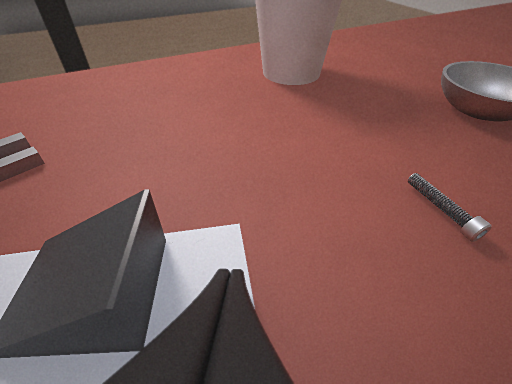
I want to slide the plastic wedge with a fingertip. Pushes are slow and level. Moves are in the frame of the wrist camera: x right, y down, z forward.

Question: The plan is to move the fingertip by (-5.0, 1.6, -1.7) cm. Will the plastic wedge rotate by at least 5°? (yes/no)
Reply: yes
